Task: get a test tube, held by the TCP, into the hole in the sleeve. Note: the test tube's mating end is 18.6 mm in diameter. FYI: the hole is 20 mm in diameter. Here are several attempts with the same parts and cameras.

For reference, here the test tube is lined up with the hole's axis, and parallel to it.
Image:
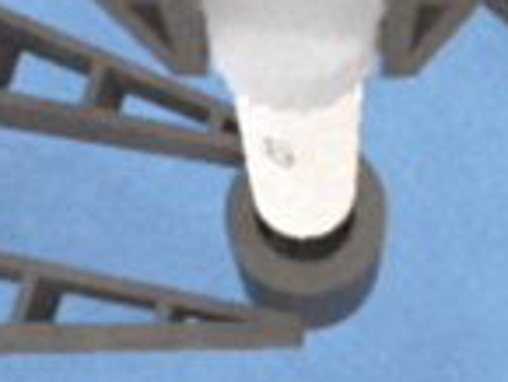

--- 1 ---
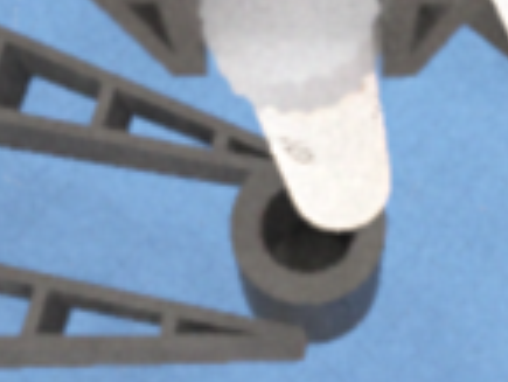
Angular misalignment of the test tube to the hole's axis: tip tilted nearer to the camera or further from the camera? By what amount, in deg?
Further, 3°

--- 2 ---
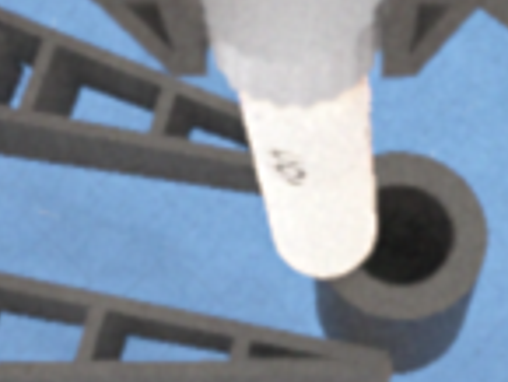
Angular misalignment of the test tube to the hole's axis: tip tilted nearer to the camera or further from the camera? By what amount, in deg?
0°

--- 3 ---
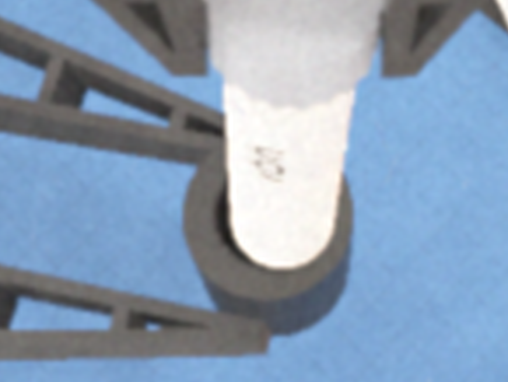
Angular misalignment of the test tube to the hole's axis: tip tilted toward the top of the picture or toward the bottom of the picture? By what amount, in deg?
Down, 5°

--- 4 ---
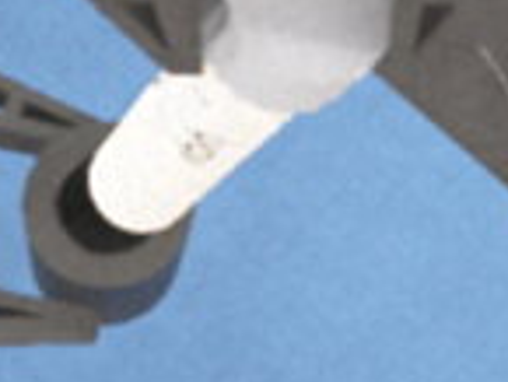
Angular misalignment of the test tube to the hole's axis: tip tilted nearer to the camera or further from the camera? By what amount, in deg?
Nearer, 1°

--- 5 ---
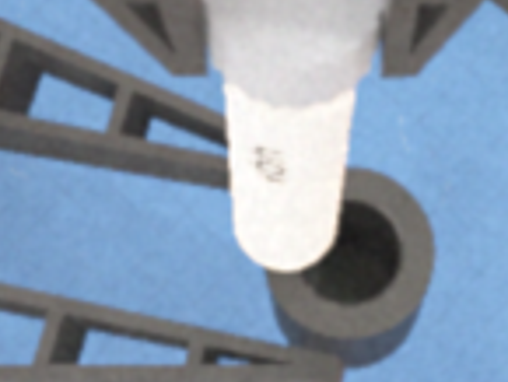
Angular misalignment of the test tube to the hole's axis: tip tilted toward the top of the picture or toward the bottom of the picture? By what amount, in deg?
Down, 5°

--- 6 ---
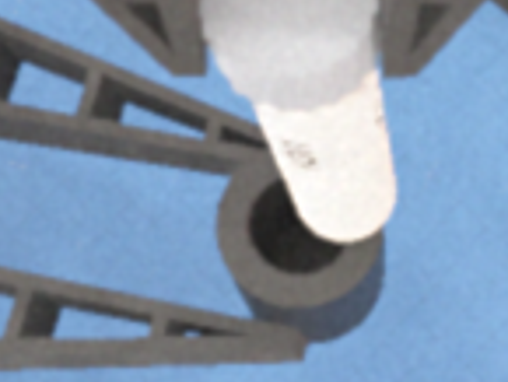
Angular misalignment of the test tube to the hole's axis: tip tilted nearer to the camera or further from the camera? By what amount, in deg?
Nearer, 1°

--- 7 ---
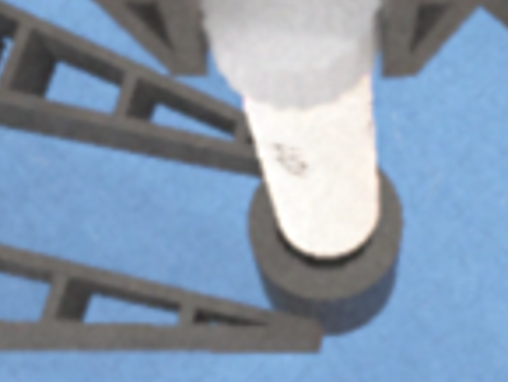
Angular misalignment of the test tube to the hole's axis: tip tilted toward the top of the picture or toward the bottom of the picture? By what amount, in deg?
Down, 2°
